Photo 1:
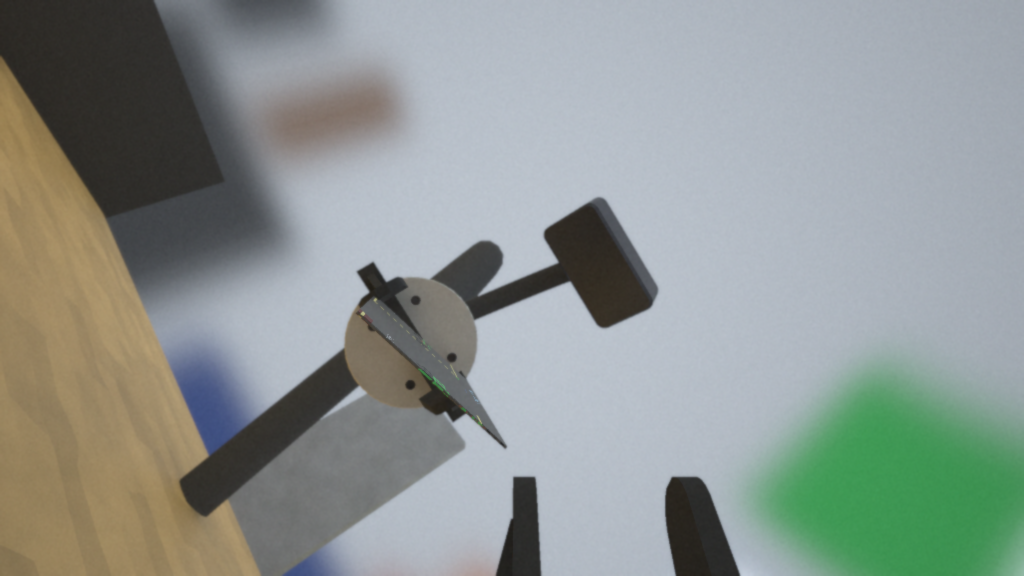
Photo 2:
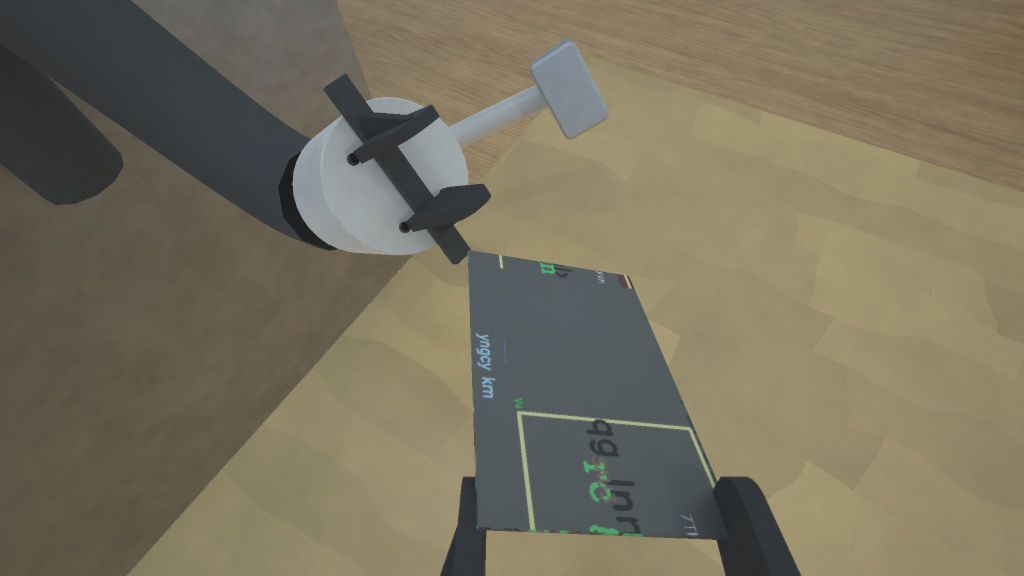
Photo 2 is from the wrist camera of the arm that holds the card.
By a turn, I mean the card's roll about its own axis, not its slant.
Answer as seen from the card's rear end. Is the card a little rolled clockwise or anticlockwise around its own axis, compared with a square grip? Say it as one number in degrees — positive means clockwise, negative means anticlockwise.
14
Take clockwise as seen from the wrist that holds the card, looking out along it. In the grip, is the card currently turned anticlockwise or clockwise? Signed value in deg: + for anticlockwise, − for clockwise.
-14
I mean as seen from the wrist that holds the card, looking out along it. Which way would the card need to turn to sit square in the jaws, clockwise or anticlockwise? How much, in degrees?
14° anticlockwise
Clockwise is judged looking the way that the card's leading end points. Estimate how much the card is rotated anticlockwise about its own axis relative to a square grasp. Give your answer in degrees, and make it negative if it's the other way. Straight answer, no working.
-14
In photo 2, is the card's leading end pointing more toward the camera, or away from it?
Away
